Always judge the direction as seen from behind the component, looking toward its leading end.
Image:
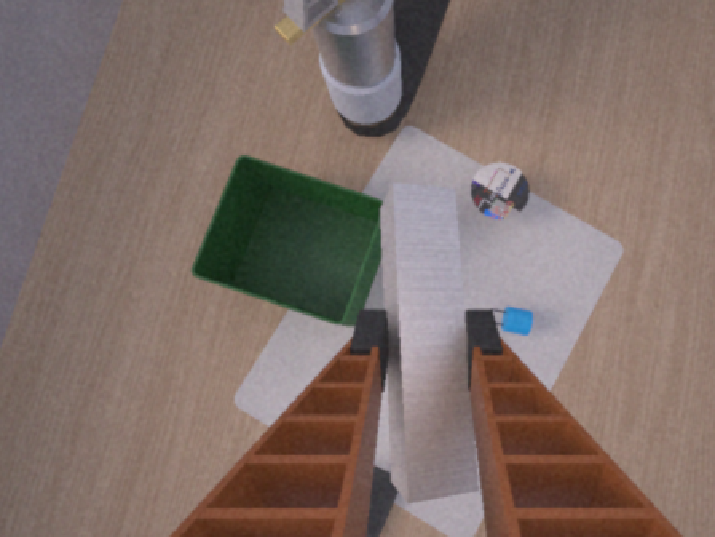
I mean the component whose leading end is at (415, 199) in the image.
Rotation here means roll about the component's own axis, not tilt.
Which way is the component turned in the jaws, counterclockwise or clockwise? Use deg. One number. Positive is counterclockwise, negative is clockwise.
-18

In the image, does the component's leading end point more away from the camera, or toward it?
Away
